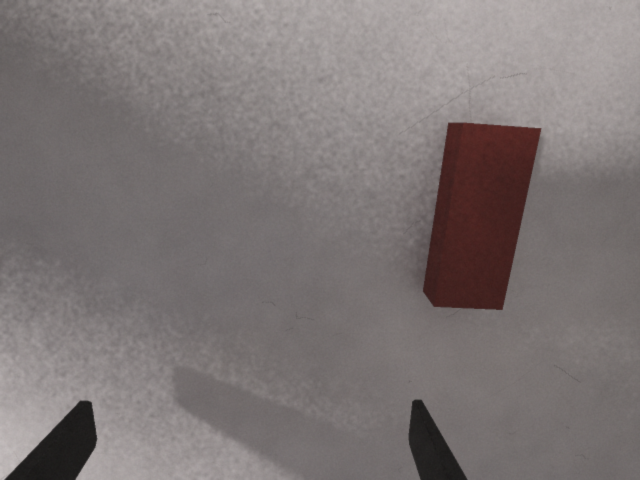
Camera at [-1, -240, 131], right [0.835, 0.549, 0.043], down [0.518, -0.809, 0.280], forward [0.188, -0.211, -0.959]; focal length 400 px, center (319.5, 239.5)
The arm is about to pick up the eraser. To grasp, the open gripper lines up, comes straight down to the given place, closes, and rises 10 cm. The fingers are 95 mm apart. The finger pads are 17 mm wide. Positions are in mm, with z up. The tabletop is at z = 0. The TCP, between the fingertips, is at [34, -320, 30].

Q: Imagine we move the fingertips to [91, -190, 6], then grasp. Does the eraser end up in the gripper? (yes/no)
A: no

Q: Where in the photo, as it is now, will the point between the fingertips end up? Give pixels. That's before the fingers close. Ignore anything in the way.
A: [631, 152]

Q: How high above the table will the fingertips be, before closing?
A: 6 mm

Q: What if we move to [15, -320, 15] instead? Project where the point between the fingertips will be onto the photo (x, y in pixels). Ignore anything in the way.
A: [211, 363]

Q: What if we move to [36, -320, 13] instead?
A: [266, 388]

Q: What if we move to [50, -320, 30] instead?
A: [299, 442]
